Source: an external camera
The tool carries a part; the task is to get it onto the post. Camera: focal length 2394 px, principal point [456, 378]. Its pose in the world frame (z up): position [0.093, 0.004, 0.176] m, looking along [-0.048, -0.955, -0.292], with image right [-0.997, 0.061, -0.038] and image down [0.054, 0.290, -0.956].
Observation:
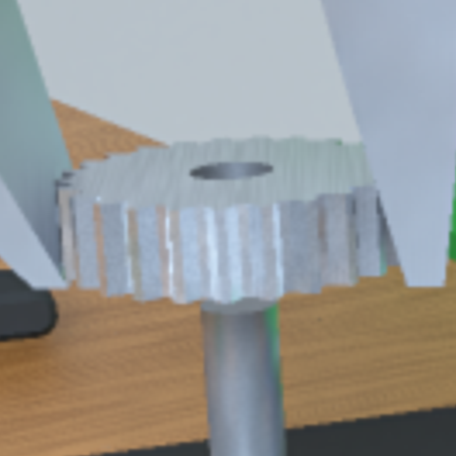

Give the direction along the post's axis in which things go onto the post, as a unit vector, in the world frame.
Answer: [0.00, 0.00, -1.00]
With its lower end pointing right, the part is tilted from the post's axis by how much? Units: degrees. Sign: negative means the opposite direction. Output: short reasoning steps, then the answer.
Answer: Lower end at [237, 257]
10 mm back along its center line: [233, 199]
If it were straight, that would be at [233, 199]
The difference has a component of 0.0 px left
At about 6.03 px/mm, that's 0.0 / 6.03 = 0.0 mm
Its top leans asin(0.0 / 10) = 0° that way
Answer: 0
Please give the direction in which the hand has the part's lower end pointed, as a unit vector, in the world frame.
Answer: [0.00, 0.00, -1.00]
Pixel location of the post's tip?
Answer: [238, 303]
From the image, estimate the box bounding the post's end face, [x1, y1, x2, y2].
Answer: [199, 293, 276, 313]
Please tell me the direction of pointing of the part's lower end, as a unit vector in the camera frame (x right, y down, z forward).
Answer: [0.04, 0.96, 0.29]
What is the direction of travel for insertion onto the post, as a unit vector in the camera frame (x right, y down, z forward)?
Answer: [0.04, 0.96, 0.29]
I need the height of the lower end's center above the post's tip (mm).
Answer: 9.2 mm
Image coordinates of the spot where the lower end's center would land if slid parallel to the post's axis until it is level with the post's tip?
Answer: [240, 310]
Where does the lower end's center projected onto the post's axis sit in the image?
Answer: [235, 251]
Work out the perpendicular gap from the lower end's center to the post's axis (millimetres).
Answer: 4.8 mm
